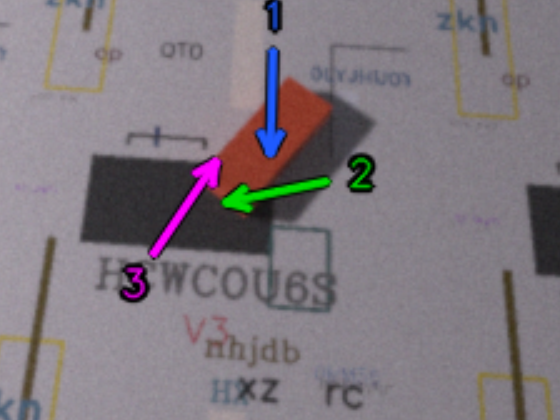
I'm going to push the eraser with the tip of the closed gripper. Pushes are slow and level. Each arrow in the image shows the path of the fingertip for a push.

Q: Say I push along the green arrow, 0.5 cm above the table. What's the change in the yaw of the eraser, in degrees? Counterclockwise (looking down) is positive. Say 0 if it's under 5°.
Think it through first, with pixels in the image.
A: The push goes from (326, 181) to (227, 202).
In the image, it goes mostly left.
The center of mass is at (267, 144).
The push's line passes below the center of mass.
Pushing left, below the center of mass, turns it clockwise.
Answer: -26
